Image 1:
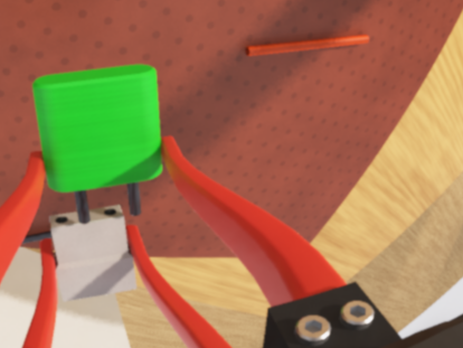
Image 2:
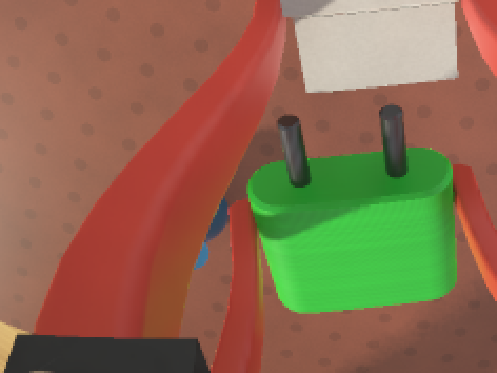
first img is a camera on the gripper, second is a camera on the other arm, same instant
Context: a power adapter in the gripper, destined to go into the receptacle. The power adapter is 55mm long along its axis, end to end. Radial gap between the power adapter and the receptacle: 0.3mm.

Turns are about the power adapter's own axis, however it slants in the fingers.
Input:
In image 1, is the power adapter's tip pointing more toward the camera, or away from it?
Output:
Away
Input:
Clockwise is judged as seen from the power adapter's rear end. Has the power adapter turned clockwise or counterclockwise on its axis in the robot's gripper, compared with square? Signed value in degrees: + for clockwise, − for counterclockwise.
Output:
-5
